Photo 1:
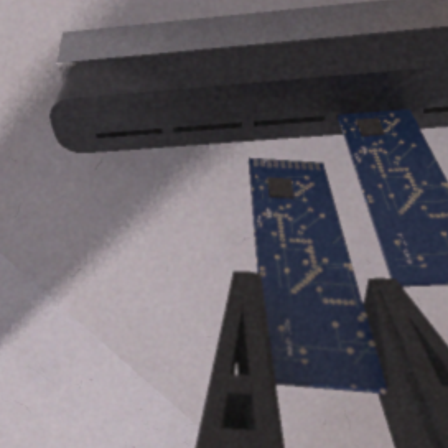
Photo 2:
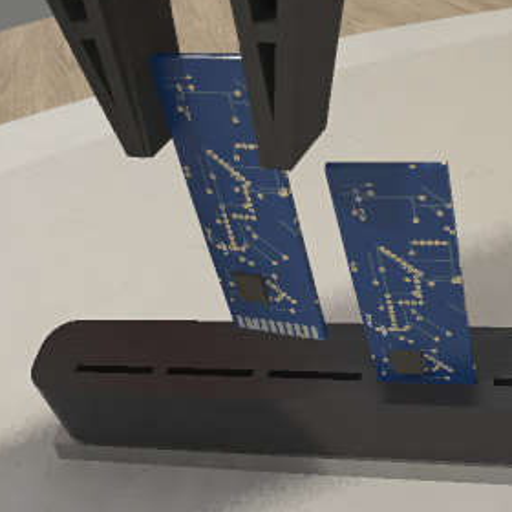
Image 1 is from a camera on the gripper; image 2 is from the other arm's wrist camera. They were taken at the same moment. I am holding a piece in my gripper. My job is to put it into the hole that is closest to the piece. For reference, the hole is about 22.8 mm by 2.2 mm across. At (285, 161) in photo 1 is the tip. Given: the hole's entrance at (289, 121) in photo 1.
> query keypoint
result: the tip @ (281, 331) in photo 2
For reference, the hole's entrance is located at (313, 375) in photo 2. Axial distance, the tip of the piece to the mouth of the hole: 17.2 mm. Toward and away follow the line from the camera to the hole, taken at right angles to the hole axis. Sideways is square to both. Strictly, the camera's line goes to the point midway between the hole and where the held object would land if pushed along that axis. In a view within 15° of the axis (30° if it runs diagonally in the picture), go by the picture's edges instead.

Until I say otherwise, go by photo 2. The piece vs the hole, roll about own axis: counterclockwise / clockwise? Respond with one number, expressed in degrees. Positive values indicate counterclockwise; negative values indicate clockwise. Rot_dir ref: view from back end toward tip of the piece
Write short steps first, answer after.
Across its tip, its midline runs from (237, 324) to (327, 338)
Matched to the hole, that would run from (234, 330) to (329, 332)
So it's rolled about 9° clockwise
Answer: -9

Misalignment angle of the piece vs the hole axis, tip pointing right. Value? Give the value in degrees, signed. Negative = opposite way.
-2

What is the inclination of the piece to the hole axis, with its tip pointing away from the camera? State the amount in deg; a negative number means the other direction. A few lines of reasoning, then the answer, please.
If it were straight, the piece would be seen about 44° from end-on
It's seen about 48° from end-on
Its back end leans 48 - 44 = 4° farther from the camera, so its tip points closer to the camera
Answer: -4
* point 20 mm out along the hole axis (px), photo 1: (297, 163)
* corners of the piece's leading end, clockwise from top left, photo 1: (248, 157), (323, 161), (322, 166), (248, 161)
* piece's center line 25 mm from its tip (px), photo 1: (296, 222)
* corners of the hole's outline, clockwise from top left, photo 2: (268, 370), (362, 373), (360, 380), (266, 377)
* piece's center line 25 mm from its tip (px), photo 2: (253, 242)
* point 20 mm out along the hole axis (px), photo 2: (293, 317)
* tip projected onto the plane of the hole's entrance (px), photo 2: (299, 380)
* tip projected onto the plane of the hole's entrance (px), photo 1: (279, 126)

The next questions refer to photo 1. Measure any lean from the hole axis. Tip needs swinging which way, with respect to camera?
Toward the camera.

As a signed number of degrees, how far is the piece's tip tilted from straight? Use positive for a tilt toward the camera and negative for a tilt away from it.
-4°
